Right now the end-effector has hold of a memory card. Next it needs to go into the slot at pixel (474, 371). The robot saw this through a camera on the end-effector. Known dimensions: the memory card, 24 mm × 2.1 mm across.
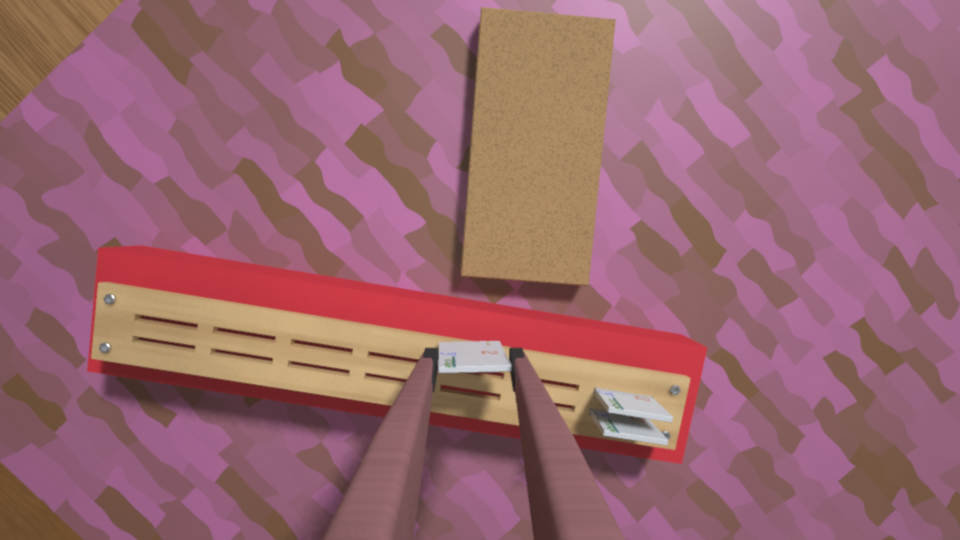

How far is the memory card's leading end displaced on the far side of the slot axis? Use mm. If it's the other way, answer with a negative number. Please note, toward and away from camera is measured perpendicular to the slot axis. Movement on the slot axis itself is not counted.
-11.6

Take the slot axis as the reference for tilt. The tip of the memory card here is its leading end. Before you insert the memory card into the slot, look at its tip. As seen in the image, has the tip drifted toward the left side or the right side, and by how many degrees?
The left side, 4 degrees

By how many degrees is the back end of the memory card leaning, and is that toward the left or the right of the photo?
4°, toward the right.

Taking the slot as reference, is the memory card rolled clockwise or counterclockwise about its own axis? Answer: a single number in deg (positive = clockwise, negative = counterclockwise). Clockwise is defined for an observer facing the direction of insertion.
-9

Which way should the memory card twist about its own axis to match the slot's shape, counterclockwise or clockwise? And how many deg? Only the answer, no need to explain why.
clockwise, 9°
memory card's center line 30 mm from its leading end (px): (474, 367)
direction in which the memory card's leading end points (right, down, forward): [-0.09, -0.10, 0.99]
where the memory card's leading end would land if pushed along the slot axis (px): (469, 343)
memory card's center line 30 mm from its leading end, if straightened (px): (468, 367)
